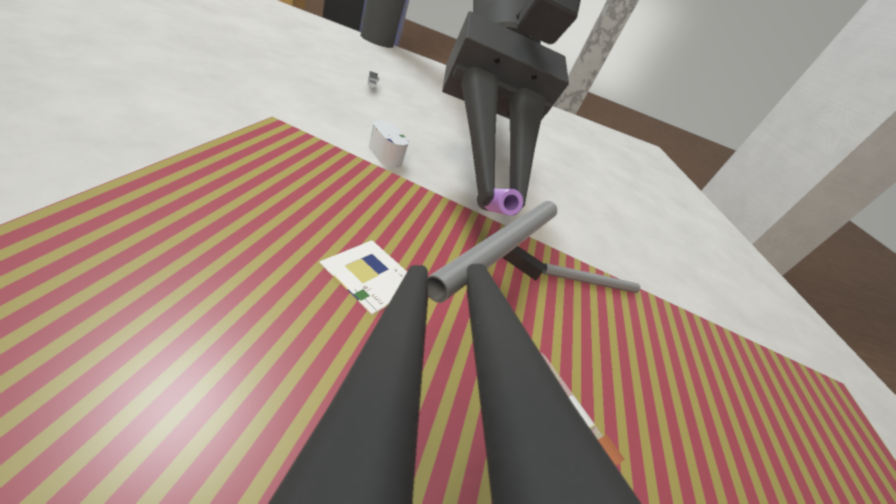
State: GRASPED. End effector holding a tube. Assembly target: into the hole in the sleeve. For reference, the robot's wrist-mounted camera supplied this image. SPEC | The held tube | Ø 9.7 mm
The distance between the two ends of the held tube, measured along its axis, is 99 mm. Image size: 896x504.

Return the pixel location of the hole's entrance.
(511, 202)
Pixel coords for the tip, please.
(548, 209)
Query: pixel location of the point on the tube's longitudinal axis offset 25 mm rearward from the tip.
(529, 223)
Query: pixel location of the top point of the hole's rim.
(512, 194)
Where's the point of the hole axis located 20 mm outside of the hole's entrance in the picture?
(524, 204)
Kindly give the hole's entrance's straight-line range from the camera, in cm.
25.3 cm
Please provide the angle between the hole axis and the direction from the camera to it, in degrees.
23
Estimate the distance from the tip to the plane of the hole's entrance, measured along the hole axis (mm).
50.0
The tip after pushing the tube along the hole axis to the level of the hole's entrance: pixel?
(511, 204)
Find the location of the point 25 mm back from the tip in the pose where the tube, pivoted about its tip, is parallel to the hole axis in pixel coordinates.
(574, 213)
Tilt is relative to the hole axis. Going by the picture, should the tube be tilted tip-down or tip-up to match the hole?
tip-down
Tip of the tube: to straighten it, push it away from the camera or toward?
Toward
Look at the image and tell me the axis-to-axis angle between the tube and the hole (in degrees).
49
